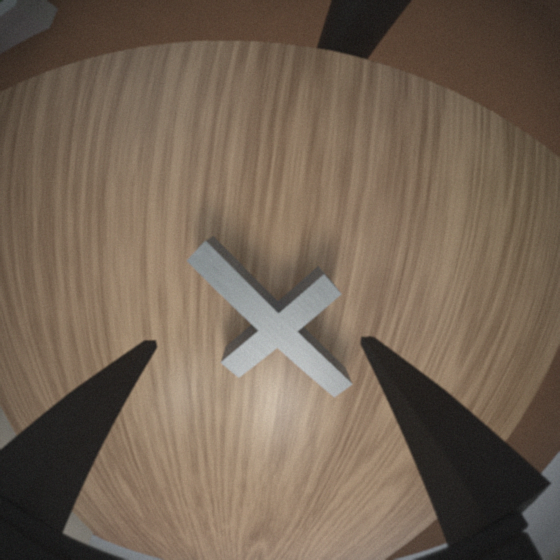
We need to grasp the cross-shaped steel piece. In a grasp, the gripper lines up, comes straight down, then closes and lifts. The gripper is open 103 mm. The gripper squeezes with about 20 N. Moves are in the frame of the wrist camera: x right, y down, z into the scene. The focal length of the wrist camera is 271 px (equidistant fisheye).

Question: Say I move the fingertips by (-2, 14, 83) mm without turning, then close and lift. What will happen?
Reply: It's held firmly, and lifts cleanly.

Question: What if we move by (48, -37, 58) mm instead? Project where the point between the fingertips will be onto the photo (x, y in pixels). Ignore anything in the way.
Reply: (332, 271)

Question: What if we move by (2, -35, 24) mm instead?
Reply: (263, 273)

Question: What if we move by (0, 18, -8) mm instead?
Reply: (255, 386)

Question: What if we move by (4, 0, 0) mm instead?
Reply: (263, 344)

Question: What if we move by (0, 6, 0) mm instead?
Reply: (256, 356)

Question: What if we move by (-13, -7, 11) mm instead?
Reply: (233, 327)

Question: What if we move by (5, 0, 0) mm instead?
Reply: (266, 344)

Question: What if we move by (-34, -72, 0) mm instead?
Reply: (189, 198)
